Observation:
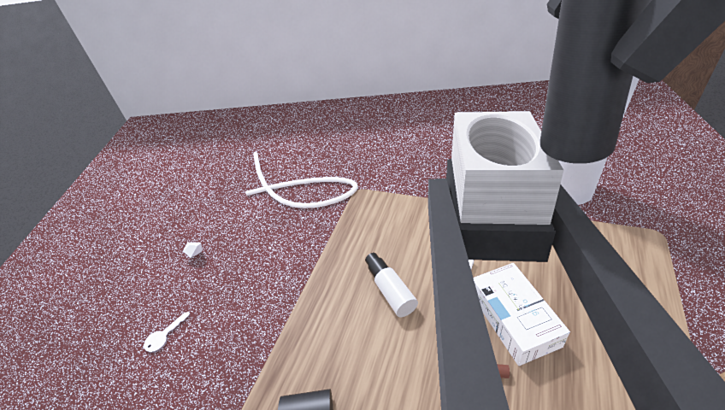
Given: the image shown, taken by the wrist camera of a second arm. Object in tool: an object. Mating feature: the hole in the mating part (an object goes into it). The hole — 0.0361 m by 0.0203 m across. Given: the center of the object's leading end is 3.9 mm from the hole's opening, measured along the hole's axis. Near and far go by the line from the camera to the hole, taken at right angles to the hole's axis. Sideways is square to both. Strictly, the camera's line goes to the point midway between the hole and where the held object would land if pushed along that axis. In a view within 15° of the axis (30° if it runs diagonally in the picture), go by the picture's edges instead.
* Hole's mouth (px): (501, 137)
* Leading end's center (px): (576, 141)
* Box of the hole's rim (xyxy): [469, 115, 536, 163]
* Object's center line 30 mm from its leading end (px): (599, 30)
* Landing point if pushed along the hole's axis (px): (573, 153)
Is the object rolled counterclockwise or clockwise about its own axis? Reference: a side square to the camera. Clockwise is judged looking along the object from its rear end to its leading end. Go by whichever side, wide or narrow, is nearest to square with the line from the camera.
Clockwise
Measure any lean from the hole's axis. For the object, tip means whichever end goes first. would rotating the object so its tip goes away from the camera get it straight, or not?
yes
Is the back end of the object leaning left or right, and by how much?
Left, 2°
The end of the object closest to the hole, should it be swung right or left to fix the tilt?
It should be swung left.
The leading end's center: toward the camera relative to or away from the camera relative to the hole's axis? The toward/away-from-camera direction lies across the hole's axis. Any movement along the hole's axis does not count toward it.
Toward
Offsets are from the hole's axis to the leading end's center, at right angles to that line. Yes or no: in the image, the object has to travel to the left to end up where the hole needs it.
Yes
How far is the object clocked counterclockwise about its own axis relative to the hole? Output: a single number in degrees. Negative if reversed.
-23
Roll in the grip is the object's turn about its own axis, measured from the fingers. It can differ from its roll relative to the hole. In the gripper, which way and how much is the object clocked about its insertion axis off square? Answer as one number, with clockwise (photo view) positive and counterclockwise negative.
30°
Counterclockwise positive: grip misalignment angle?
-30°
